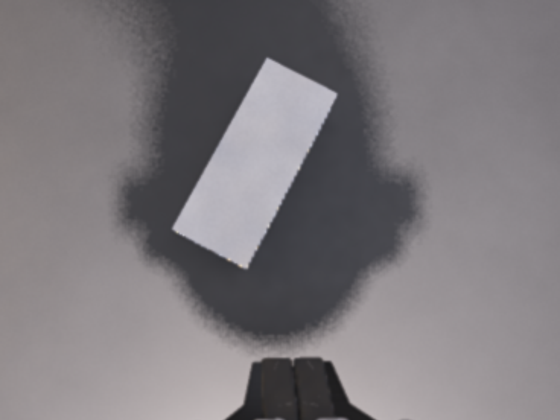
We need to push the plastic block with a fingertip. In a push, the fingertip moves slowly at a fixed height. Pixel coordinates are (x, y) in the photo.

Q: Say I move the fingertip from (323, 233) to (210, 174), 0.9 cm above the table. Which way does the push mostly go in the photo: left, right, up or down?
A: left

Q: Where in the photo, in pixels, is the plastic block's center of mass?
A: (256, 168)

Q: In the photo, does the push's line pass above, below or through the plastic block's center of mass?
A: Below it

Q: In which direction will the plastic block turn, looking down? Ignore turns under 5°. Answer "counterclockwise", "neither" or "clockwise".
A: clockwise
